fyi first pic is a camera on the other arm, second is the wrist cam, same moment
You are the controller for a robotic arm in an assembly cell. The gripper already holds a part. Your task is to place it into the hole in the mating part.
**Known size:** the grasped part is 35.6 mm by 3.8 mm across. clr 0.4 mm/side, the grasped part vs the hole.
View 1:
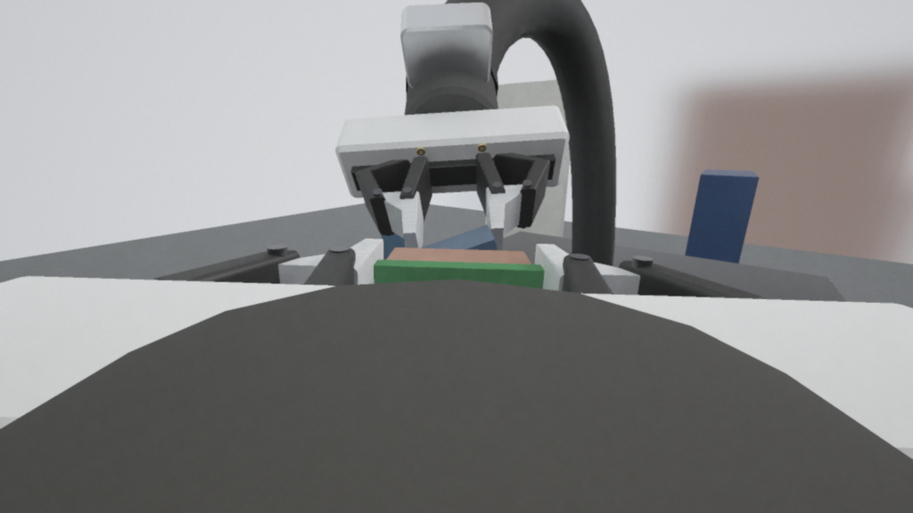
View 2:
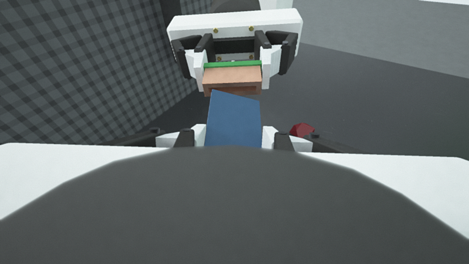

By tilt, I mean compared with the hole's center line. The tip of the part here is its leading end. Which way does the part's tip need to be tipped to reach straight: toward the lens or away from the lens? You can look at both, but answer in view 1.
Away from the lens, by 4.2°.
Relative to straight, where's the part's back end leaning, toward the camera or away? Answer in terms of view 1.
It's leaning away from the camera.
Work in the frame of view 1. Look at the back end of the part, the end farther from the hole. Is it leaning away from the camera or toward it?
Away
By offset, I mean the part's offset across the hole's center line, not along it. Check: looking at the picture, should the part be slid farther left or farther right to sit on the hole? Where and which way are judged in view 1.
Farther right
